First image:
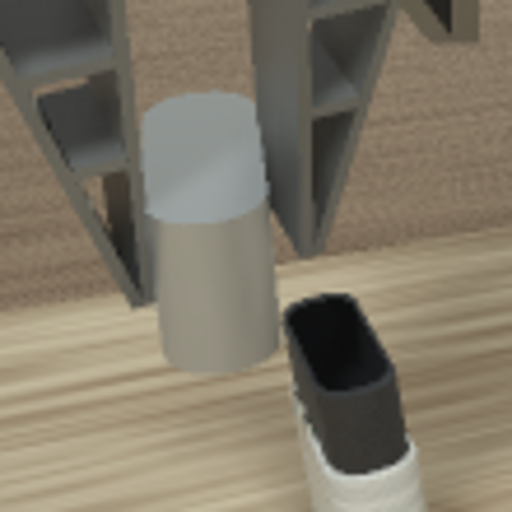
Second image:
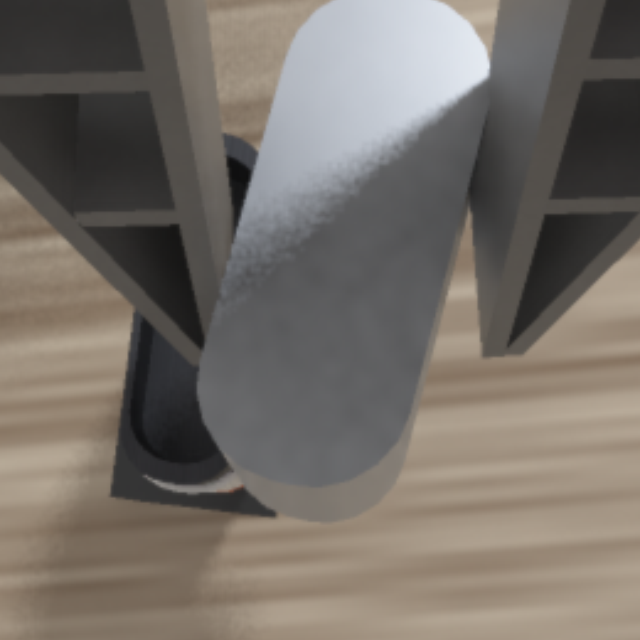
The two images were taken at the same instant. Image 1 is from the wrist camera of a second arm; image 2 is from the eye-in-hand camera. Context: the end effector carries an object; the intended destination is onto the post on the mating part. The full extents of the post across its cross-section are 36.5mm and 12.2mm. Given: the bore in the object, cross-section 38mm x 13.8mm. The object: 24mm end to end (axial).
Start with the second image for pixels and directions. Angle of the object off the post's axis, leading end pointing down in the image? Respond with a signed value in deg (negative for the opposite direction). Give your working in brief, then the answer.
Leading end at (352, 310)
20 mm back along its center line: (348, 244)
If it were straight, that would be at (361, 279)
The difference has a component of 35.4 px up in the image
At about 12.43 px/mm, that's 35.4 / 12.43 = 2.8 mm
Its back end leans asin(2.8 / 20) = 8° that way, so its leading end points down in the image
=> 8

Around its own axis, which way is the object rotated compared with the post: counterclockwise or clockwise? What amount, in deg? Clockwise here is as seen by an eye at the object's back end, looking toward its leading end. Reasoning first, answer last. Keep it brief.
Across its leading end, its midline runs from (267, 289) to (438, 331)
Matched to the post, that would run from (265, 300) to (440, 320)
So it's rolled about 7° clockwise
=> Clockwise, 7 deg

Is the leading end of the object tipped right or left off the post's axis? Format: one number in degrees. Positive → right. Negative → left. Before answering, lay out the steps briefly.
Leading end at (352, 310)
20 mm back along its center line: (348, 244)
If it were straight, that would be at (361, 279)
The difference has a component of 13.0 px left
At about 12.47 px/mm, that's 13.0 / 12.47 = 1.0 mm
Its back end leans asin(1.0 / 20) = 3° that way, so its leading end points right
=> 3

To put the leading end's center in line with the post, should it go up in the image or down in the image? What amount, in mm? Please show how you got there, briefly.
Leading end at (352, 310), post at (196, 307)
Gap along the axis ≈ 12.0 mm
Pushed straight on, it lands at (348, 324)
Its miss has a component of 16.6 px down in the image
Scale that way ≈ 9.73 px/mm
Offset = 16.6 / 9.73 = 1.7 mm
=> Up, 1.7 mm

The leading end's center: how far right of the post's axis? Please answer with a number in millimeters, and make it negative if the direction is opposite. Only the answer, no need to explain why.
15.6

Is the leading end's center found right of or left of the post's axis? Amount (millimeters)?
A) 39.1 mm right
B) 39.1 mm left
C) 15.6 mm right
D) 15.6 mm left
C

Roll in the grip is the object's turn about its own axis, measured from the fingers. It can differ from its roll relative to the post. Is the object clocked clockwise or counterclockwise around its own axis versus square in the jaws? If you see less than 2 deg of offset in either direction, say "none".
Clockwise
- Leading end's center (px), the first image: (219, 296)
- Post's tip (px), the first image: (336, 342)
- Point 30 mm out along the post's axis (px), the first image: (302, 158)
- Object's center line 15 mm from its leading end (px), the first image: (208, 207)
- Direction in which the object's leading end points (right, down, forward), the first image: [0.03, 0.89, 0.45]
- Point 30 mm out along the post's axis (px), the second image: (168, 261)
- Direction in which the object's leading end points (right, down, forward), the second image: [0.02, 0.17, 0.99]
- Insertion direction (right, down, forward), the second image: [-0.03, 0.03, 1.00]
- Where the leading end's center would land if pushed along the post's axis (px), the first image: (234, 369)
